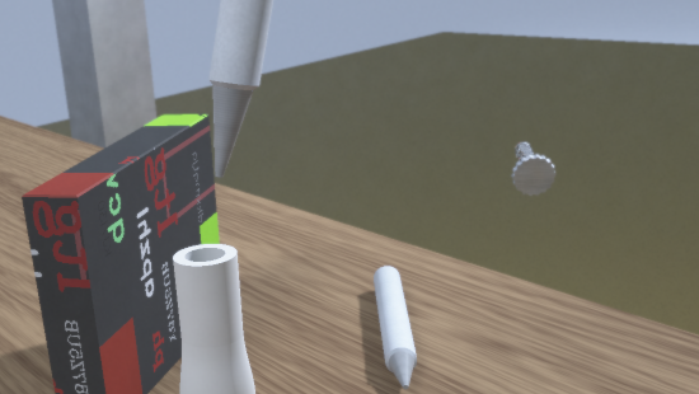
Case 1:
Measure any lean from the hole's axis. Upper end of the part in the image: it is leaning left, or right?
right
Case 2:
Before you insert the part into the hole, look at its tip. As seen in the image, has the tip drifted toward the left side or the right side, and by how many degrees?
The left side, 13.7 degrees
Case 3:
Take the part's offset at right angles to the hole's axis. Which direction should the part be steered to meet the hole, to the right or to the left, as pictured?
It should be steered to the left.
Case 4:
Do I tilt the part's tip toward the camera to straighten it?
No.
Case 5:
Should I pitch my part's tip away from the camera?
Yes.
